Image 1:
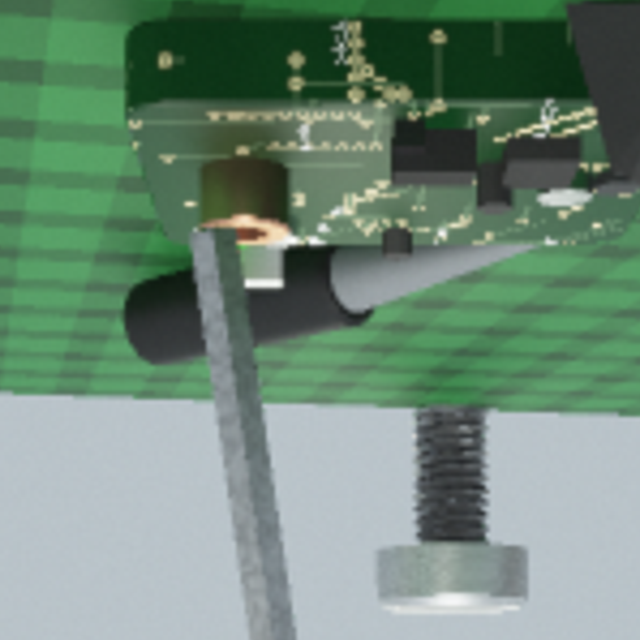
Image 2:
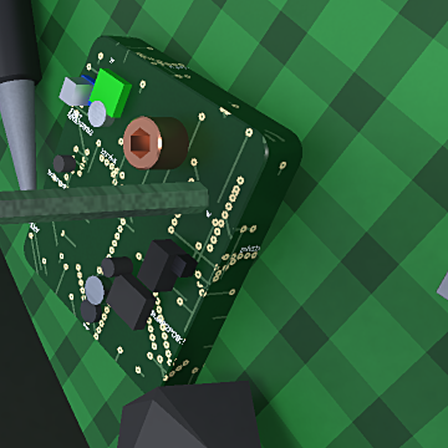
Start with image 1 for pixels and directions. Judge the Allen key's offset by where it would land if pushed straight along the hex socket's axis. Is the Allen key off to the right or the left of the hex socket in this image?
The left

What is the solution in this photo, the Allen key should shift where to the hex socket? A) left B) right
B

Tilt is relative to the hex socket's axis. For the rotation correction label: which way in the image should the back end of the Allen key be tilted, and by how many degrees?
Left, 9°

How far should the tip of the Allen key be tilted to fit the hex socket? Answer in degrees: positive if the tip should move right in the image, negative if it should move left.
+9°

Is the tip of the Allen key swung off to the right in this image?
No.

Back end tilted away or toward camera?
away

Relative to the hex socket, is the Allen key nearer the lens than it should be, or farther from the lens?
Nearer
